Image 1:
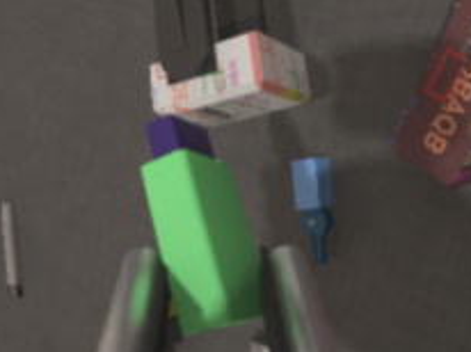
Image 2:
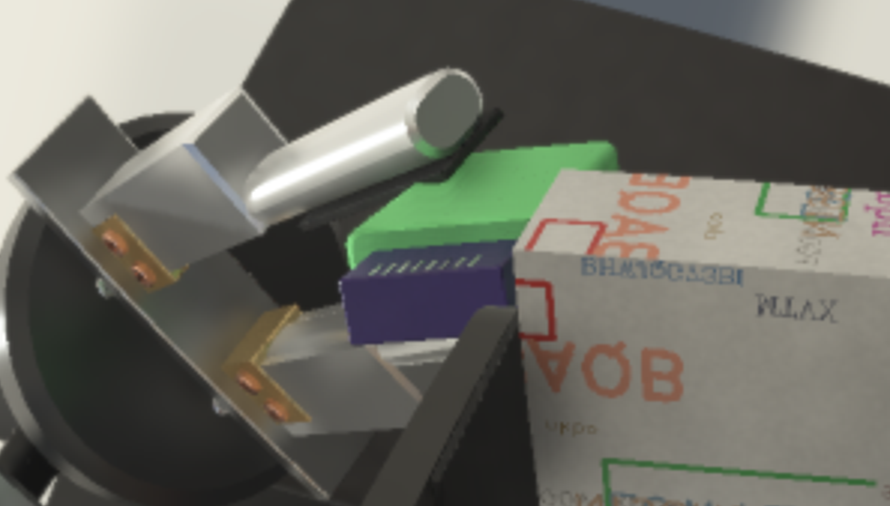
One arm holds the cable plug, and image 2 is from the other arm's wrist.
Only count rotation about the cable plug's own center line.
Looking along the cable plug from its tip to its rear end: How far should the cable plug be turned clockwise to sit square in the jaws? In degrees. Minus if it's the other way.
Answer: -29
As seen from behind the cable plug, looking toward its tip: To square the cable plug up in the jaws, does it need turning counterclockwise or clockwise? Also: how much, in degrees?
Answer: clockwise, 29 deg
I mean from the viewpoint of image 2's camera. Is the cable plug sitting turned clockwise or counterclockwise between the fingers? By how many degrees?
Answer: clockwise, 29 deg
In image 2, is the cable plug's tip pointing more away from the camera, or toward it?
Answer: toward
